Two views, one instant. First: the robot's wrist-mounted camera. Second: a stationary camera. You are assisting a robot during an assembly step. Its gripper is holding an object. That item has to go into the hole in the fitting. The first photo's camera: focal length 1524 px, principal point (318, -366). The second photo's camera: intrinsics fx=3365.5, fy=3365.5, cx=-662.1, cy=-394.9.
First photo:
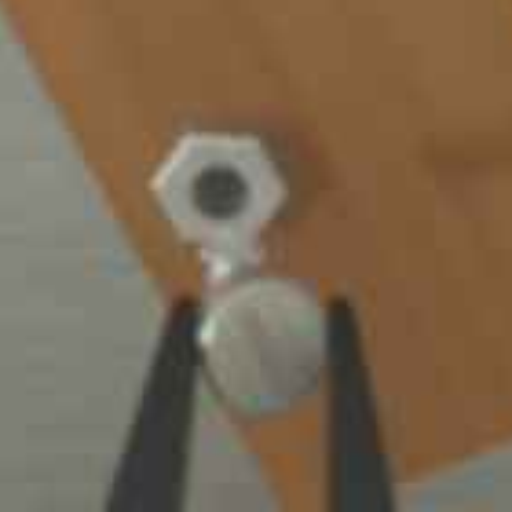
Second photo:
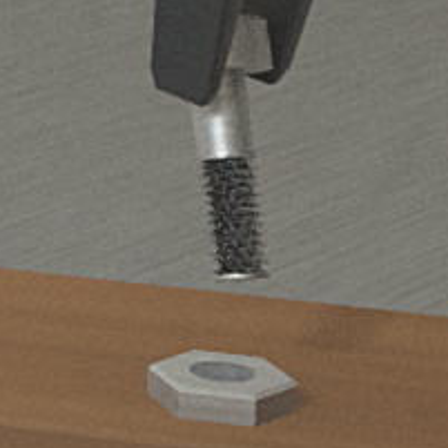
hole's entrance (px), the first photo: (220, 193)
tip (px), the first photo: (231, 252)
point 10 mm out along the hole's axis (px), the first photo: (211, 262)
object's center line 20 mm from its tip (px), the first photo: (263, 341)
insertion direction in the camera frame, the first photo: [0.01, -0.22, 0.98]
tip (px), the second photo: (242, 279)
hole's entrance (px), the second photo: (223, 371)
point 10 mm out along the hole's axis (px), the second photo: (227, 256)
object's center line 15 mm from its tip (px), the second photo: (219, 101)
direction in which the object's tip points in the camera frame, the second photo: [0.07, 0.97, -0.24]
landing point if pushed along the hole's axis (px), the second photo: (238, 369)
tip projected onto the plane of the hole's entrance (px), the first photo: (236, 199)
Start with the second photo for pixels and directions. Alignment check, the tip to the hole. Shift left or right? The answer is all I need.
left
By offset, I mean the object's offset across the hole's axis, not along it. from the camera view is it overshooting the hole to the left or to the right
to the right
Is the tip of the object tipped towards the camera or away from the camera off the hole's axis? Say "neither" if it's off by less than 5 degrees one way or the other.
towards
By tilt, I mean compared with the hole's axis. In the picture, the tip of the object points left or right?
right
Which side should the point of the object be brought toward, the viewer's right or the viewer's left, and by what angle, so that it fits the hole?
The viewer's left, 9°
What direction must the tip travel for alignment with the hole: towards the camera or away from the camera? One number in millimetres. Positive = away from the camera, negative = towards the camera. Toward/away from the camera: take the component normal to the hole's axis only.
-1.0
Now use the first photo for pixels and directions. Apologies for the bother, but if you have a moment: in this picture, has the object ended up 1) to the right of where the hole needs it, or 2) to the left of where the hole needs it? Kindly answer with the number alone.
1
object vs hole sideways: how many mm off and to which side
1.6 mm, right
